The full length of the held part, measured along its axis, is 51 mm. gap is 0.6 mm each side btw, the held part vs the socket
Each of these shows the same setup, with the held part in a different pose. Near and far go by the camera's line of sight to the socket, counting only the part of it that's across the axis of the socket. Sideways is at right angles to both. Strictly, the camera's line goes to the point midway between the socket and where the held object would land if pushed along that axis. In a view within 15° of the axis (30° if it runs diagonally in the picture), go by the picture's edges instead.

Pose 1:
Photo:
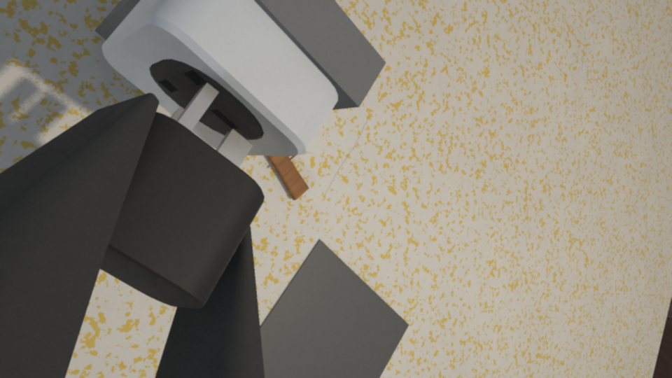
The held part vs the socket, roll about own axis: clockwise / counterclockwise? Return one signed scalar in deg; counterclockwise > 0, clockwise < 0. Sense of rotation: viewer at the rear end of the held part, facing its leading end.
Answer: 9
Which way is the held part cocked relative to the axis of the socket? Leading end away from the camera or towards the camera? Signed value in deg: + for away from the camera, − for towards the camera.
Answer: 10

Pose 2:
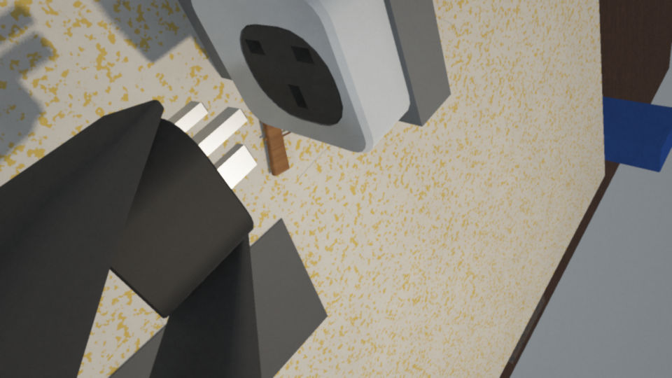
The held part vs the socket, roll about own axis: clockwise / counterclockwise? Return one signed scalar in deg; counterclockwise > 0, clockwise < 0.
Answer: 7
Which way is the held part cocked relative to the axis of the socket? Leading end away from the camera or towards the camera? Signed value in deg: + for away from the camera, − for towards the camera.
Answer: 0

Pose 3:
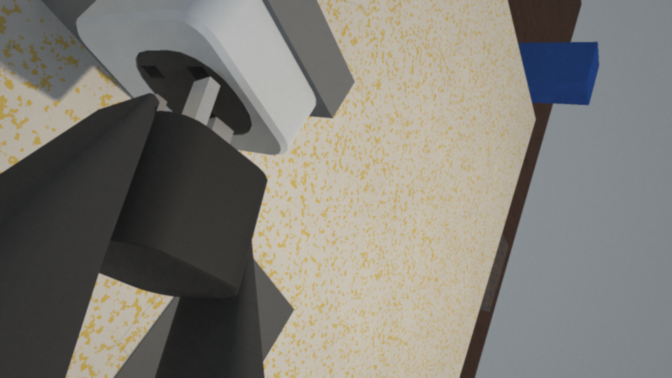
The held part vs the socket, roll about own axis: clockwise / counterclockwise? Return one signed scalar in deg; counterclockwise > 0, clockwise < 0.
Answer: 6

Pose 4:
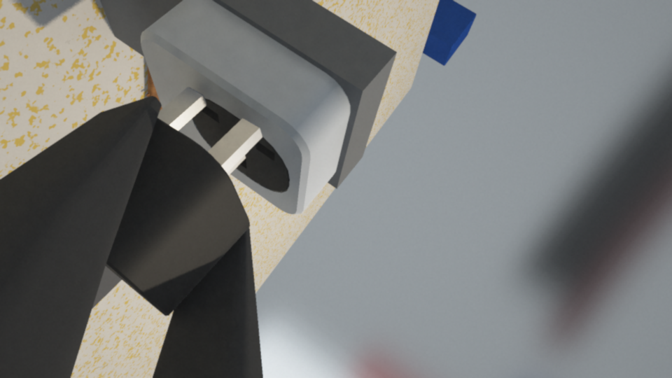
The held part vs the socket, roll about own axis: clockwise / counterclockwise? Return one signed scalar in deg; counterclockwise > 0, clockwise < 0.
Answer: 13
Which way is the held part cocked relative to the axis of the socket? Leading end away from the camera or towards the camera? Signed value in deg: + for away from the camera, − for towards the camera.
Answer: -1

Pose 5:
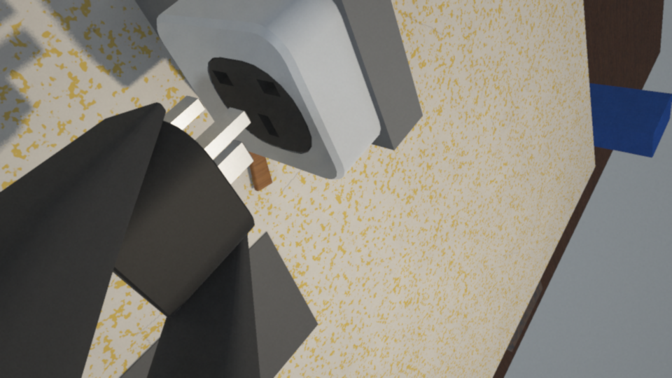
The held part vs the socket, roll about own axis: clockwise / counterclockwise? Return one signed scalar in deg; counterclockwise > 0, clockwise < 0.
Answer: 0
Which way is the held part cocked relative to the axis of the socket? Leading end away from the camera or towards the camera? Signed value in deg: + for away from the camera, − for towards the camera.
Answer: 0

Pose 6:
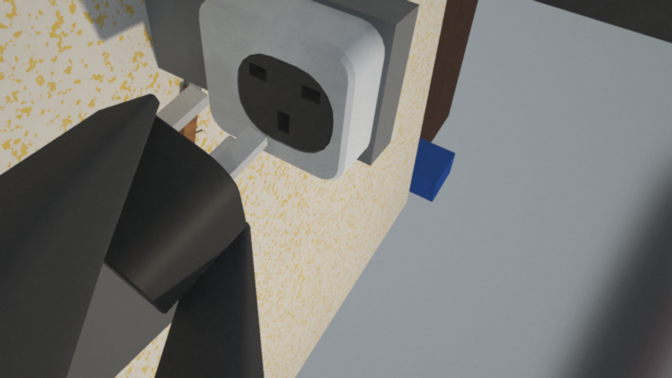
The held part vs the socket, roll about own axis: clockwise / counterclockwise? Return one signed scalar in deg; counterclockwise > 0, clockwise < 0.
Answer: -10
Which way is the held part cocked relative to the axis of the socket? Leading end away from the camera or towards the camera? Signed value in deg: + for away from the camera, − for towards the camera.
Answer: -15

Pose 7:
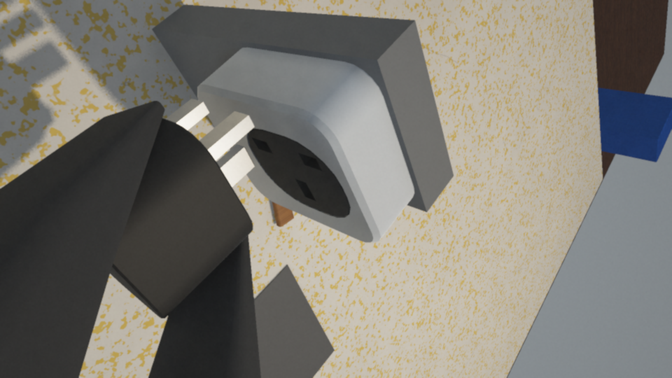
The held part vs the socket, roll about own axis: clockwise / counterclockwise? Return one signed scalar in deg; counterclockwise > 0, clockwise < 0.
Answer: 0
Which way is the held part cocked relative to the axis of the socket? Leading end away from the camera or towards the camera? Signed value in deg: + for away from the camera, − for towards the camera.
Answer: 2

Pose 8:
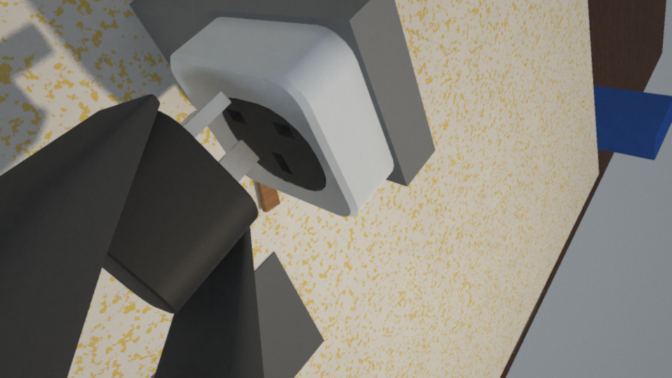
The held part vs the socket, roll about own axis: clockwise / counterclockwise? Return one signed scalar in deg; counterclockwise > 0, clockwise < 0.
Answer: 26
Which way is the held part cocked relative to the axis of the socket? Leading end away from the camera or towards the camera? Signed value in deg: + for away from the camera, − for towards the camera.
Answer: 4
